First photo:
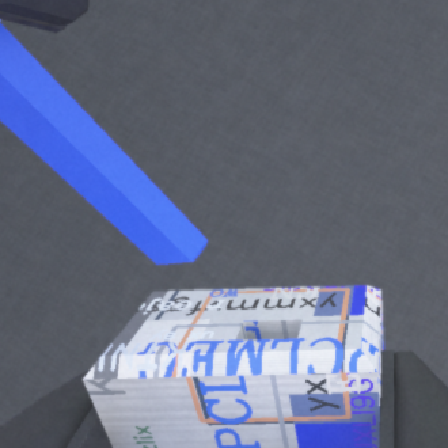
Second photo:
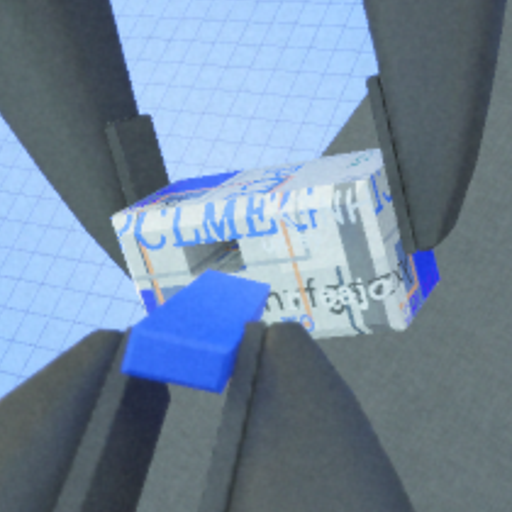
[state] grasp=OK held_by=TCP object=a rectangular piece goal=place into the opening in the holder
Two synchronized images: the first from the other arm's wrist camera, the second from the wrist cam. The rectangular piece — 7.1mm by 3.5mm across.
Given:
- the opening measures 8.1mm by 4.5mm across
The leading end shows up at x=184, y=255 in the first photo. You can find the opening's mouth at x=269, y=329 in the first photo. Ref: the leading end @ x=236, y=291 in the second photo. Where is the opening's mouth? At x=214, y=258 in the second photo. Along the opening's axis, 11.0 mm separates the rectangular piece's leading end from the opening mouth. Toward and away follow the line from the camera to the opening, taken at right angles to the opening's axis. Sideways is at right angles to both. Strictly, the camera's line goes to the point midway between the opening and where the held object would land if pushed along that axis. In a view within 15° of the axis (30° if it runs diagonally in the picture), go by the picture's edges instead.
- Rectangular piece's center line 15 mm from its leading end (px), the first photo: x=83, y=156
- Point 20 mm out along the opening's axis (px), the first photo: x=242, y=184
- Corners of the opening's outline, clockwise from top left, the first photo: x=243, y=321, x=302, y=319, x=297, y=338, x=235, y=340
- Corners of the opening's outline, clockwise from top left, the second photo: x=181, y=246, x=237, y=238, x=247, y=271, x=191, y=278
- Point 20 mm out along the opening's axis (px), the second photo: x=122, y=328
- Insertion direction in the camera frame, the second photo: [0.22, -0.35, 0.91]
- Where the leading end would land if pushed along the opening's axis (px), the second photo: x=278, y=255
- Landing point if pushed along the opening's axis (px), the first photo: x=204, y=328
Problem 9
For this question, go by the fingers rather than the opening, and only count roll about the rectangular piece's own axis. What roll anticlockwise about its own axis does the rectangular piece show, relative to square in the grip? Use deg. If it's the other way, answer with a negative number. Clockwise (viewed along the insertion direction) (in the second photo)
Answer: -17
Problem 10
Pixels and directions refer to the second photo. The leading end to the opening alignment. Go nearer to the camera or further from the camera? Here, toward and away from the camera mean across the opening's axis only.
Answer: Further
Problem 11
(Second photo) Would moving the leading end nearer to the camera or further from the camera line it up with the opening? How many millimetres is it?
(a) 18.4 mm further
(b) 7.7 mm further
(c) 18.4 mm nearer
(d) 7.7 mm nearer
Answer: b
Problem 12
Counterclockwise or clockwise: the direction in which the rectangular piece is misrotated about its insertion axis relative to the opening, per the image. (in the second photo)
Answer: clockwise
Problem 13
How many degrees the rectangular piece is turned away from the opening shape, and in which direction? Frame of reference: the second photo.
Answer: 27° clockwise
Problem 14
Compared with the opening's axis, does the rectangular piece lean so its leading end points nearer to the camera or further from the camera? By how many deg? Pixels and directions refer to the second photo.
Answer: 28° further
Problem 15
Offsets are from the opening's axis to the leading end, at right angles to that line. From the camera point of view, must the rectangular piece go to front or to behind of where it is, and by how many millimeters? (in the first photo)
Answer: To front, 3.9 mm
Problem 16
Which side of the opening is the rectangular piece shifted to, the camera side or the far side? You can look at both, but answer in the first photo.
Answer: The far side, 3.9 mm.
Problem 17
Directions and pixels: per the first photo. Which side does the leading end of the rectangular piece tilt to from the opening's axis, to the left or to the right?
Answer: Right
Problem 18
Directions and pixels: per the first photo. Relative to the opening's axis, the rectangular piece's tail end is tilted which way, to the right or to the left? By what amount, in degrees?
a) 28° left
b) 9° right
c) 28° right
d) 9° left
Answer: a
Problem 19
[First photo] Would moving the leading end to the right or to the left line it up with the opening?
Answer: Right
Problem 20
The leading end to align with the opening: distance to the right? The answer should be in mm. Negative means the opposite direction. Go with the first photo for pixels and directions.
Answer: 8.1
